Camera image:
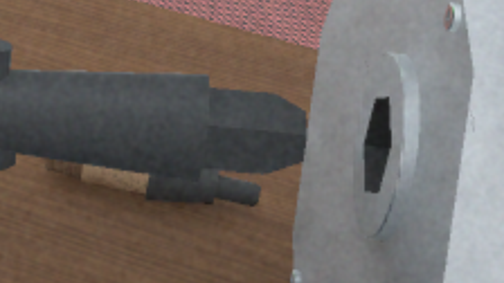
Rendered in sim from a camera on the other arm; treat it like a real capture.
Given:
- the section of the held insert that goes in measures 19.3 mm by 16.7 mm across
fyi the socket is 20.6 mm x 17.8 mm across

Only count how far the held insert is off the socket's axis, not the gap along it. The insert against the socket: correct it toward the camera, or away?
toward the camera

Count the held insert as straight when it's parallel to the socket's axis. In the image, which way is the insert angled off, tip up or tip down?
Tip up

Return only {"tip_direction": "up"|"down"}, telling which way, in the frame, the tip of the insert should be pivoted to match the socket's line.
{"tip_direction": "down"}
